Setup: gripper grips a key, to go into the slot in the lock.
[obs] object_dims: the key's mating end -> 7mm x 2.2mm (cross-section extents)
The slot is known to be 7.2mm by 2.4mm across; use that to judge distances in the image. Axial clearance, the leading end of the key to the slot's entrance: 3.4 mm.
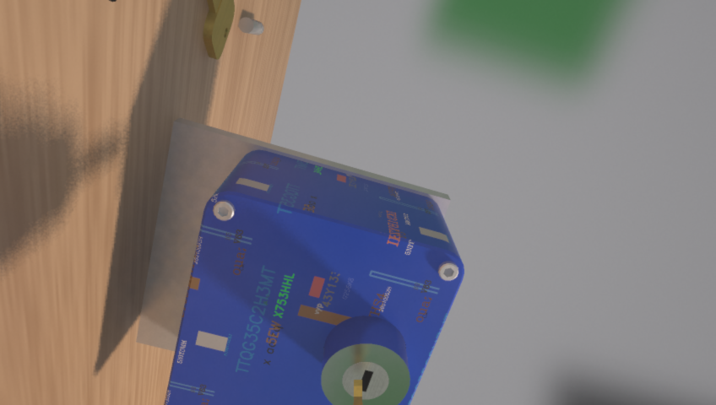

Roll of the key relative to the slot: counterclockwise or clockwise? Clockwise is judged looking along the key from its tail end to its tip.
counterclockwise

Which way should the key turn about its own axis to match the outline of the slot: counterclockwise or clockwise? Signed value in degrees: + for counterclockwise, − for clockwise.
-17

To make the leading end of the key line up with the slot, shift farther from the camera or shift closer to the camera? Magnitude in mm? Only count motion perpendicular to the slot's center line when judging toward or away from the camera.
2.2 mm farther

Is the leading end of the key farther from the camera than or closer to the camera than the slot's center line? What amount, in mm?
2.2 mm closer
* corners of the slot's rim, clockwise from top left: x=365, y=369, x=373, y=371, x=365, y=391, x=357, y=389
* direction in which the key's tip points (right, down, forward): [0.00, -0.35, 0.94]
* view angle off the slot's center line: 40 deg
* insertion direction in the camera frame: [0.00, -0.35, 0.94]
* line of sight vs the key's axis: 40 deg
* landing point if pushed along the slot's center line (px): x=358, y=374
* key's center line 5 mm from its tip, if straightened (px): x=358, y=396
